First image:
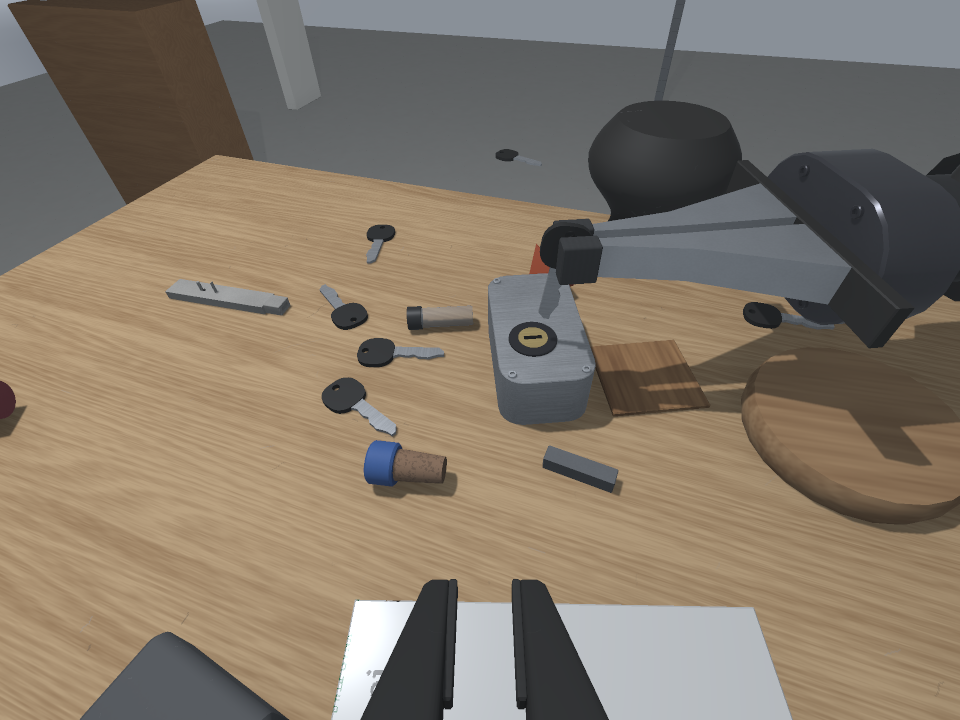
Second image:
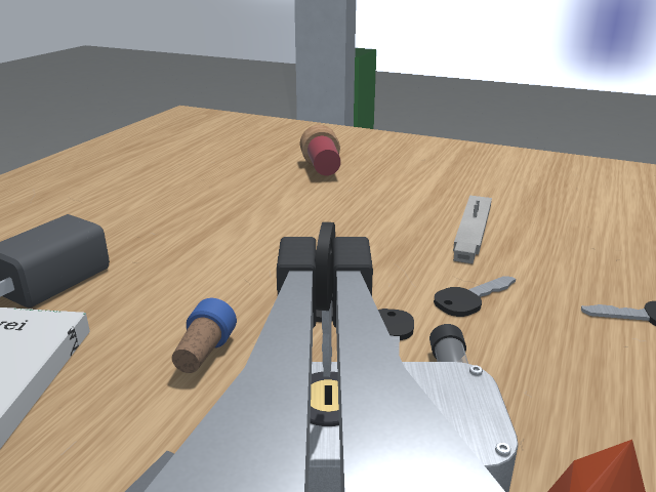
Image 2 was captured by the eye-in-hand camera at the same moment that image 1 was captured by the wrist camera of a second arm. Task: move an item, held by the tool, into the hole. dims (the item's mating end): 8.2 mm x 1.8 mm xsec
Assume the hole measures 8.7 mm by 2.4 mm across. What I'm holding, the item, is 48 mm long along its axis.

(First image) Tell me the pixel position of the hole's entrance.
x=533, y=337
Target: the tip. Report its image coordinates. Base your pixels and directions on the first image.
x=546, y=317
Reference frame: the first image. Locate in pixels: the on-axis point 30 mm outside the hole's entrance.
x=536, y=287
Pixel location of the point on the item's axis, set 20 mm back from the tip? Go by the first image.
x=555, y=282
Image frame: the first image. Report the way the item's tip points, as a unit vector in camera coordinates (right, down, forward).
[-0.12, 0.70, 0.70]
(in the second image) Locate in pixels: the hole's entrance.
x=328, y=395
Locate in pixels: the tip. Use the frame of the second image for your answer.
x=327, y=373
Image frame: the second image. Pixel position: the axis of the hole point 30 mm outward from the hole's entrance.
x=328, y=311
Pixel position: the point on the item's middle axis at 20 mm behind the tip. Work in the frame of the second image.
x=326, y=320
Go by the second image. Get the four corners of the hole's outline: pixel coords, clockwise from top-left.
x=324, y=385, x=332, y=385, x=332, y=405, x=324, y=405
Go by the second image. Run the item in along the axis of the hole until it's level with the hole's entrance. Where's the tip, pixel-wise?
x=327, y=407
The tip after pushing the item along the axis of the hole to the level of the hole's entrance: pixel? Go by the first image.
x=544, y=337
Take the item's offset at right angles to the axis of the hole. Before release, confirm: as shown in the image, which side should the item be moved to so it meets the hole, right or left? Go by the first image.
Left
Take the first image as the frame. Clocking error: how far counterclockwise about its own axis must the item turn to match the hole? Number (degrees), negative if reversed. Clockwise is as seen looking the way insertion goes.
+6.6
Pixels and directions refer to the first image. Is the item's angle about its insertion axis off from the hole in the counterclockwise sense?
No.
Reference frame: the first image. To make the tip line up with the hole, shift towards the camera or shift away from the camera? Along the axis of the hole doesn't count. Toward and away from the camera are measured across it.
Towards
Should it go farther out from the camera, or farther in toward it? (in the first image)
Farther in toward the camera, 0.8 mm.
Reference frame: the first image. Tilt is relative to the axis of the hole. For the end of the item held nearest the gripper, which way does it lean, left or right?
right
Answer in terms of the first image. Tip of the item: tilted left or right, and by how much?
Left by 7.7°
